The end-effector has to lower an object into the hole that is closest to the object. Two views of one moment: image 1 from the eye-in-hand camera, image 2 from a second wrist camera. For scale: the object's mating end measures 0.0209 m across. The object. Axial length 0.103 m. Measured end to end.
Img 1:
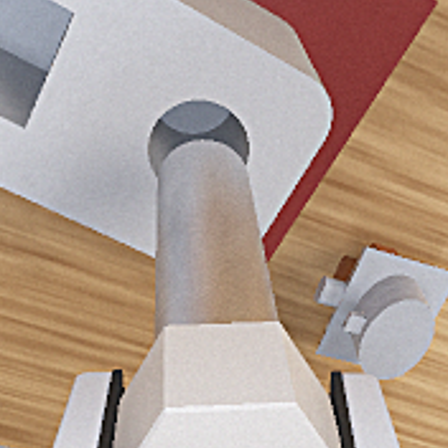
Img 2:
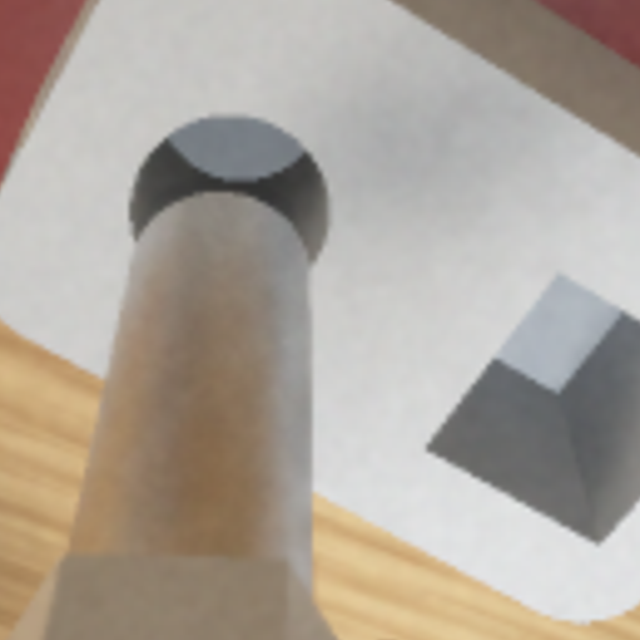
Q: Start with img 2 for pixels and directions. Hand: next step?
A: It's lined up and straight, so slide it straight in.
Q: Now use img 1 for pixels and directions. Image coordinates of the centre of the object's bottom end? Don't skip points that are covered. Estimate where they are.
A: (203, 181)
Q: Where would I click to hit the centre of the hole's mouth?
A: (198, 150)
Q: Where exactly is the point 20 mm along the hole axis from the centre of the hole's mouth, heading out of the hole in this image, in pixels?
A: (201, 182)
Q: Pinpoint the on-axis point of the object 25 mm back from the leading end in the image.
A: (207, 229)
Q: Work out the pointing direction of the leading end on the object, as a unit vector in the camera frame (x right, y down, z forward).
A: [-0.06, -0.59, 0.80]
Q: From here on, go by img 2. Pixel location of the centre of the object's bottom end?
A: (220, 273)
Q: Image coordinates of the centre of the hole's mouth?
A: (229, 214)
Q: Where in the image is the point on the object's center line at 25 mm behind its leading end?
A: (210, 368)
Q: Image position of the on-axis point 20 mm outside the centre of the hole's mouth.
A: (223, 277)
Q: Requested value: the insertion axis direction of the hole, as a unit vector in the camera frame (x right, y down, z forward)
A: [0.07, -0.59, 0.80]
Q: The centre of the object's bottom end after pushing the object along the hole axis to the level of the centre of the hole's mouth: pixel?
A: (226, 214)
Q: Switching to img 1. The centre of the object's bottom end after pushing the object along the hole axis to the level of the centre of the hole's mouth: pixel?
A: (200, 151)
